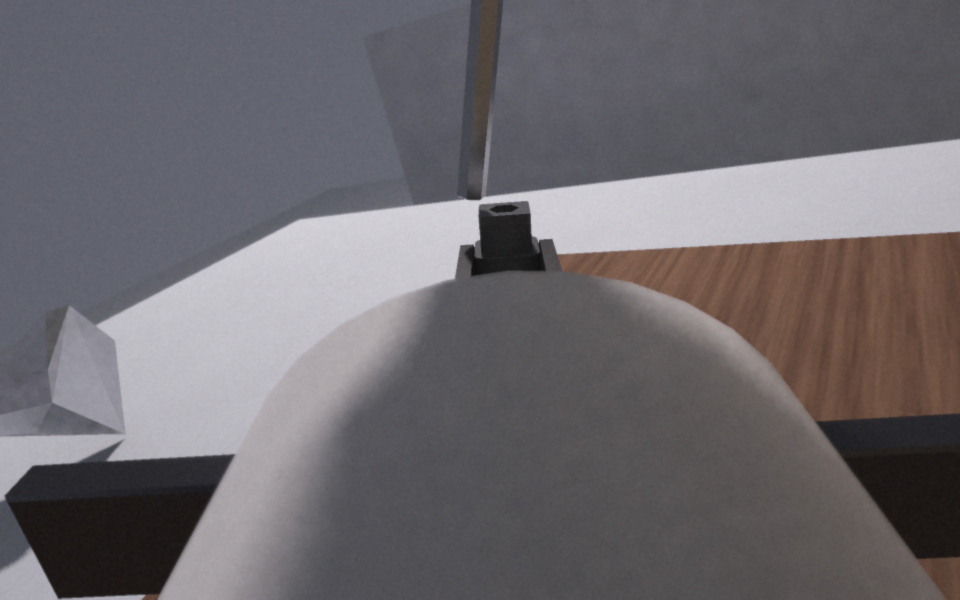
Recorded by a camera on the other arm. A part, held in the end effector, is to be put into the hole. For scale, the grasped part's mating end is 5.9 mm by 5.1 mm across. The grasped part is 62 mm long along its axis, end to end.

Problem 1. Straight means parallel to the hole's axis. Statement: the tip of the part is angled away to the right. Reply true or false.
false
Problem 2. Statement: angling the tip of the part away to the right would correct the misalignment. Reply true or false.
true
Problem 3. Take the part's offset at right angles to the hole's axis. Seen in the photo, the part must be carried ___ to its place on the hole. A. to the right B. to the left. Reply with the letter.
A
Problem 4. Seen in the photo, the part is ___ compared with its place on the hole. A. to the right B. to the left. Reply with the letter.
B
